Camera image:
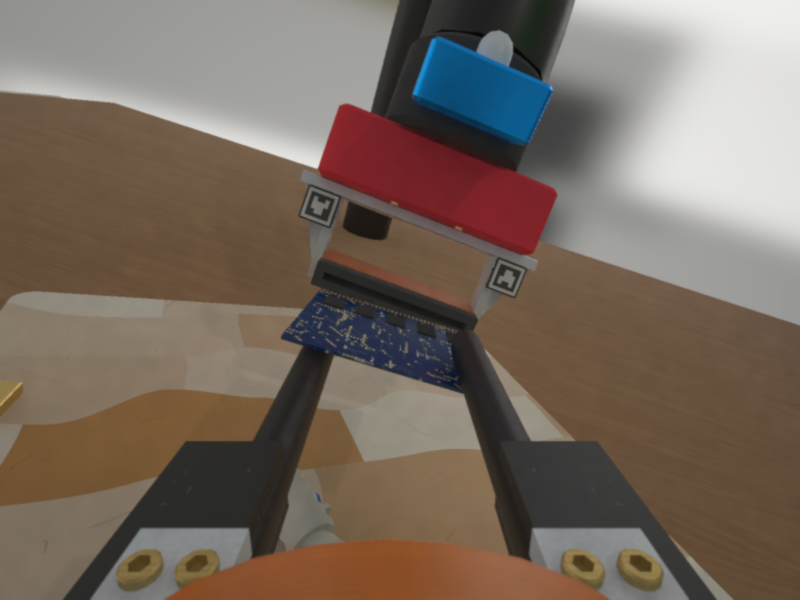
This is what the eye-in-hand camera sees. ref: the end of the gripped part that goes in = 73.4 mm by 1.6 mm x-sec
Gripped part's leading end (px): [394, 312]
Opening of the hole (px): [395, 301]
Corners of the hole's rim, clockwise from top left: [324, 271], [467, 324], [464, 330], [321, 278]
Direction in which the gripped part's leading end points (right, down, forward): [0.03, -0.27, 0.96]
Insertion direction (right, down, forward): [0.00, -0.29, 0.96]
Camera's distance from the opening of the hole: 21.5 cm
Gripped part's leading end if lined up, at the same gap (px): [395, 307]
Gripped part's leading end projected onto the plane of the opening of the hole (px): [394, 307]
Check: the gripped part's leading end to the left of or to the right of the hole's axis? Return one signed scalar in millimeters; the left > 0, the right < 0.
0.4
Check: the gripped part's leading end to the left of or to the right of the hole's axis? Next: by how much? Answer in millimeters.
0.4 mm left
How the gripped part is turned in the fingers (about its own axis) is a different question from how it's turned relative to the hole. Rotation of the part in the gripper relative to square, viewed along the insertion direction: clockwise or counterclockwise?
Clockwise
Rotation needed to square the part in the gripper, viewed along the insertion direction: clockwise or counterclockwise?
Counterclockwise
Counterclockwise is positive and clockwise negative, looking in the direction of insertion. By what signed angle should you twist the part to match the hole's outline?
-4°
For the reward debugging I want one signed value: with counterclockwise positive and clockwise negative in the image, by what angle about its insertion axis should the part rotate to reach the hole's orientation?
-4°
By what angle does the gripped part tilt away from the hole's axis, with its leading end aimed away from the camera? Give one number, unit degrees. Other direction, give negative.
2
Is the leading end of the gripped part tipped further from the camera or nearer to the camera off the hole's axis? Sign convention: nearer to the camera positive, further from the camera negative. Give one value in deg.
-2
